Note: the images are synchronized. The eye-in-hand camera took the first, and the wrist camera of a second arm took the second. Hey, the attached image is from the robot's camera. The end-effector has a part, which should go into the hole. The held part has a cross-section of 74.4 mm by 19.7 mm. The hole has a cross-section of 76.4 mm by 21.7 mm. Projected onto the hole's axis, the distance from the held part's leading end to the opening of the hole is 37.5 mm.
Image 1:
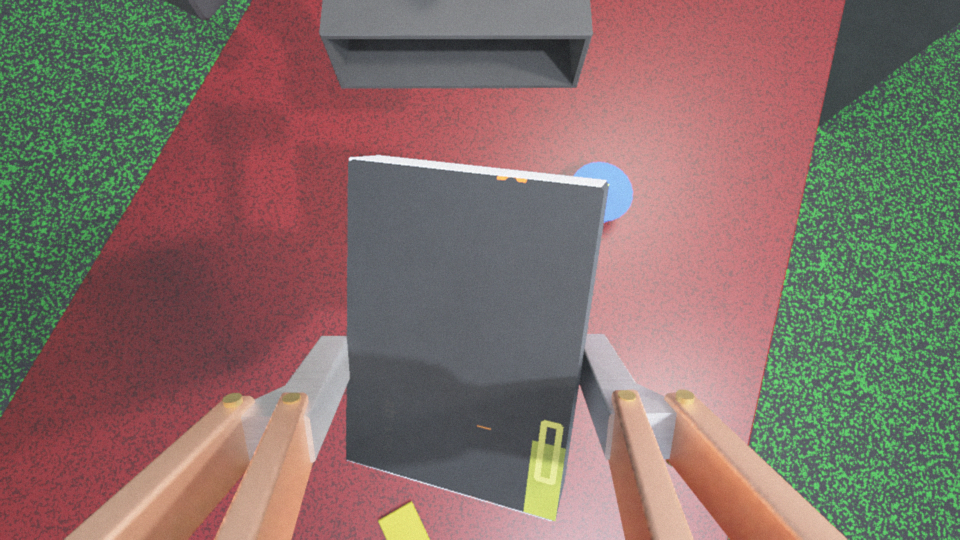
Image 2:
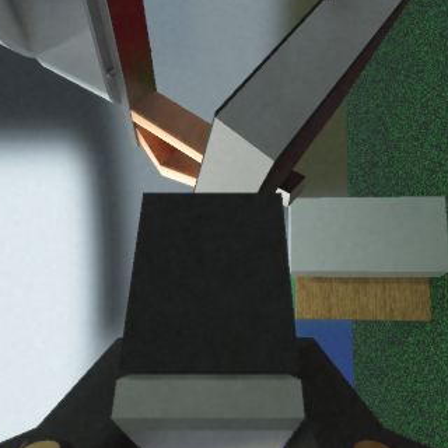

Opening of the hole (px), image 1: x=457, y=63
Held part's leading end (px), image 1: x=478, y=169
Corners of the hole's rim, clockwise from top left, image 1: x=326, y=39, x=585, y=38, x=572, y=85, x=345, y=85
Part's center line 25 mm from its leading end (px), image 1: x=471, y=251
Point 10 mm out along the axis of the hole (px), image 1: x=457, y=91
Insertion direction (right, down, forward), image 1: [-0.01, -0.96, 0.29]
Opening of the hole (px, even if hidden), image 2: x=216, y=302
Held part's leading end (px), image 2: x=214, y=214
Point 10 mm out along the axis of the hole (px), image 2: x=216, y=271
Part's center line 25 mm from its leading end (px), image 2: x=253, y=165
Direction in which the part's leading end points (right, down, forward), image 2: [-0.55, 0.77, -0.34]
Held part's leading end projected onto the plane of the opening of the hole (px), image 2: x=212, y=313
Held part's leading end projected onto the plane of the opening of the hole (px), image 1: x=477, y=61

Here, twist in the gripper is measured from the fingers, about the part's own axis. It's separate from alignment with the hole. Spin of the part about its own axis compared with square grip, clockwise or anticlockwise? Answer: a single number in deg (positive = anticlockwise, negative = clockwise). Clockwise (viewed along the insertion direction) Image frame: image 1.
18

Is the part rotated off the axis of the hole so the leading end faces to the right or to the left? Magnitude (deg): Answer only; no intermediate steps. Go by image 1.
Right, 4 degrees

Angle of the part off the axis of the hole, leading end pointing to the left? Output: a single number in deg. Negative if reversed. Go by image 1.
-4

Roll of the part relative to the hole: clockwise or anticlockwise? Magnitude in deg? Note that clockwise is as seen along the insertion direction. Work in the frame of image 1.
Anticlockwise, 17 degrees

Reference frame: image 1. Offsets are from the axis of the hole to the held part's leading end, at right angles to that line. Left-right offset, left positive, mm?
-6 mm

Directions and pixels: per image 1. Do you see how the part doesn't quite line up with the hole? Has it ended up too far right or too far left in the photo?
It's ended up too far right.

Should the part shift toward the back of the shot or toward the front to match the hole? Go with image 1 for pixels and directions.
Toward the back

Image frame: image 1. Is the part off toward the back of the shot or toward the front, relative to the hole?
Toward the front

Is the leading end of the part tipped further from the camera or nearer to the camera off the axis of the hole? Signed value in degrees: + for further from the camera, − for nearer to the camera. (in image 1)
-33

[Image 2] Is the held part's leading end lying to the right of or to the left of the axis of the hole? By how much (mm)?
Left, 1 mm
